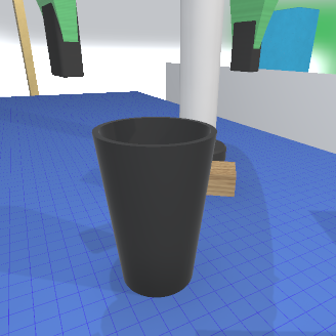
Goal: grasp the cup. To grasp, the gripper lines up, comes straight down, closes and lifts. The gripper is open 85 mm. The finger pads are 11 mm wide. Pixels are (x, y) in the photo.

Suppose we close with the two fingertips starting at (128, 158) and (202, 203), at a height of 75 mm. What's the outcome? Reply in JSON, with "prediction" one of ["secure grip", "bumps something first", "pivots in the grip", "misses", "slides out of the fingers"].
{"prediction": "secure grip"}
